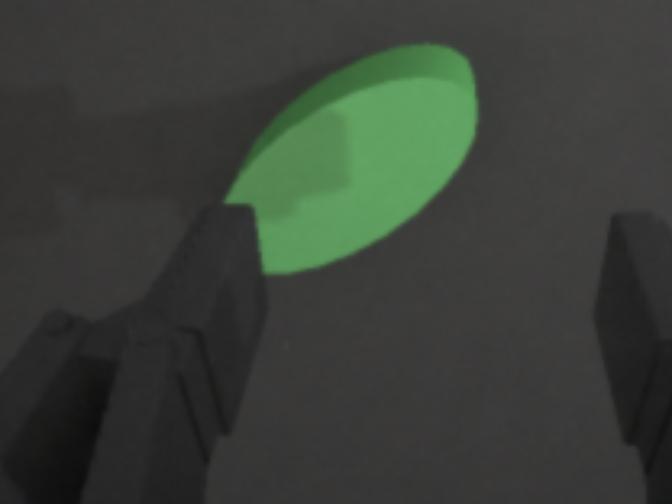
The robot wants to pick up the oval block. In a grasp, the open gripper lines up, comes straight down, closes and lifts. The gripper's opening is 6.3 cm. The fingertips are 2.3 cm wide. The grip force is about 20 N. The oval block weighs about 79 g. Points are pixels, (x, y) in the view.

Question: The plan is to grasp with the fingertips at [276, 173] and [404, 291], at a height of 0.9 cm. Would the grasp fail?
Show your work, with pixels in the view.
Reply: Way in: a finger hits the oval block at [291, 177].
Answer: Yes
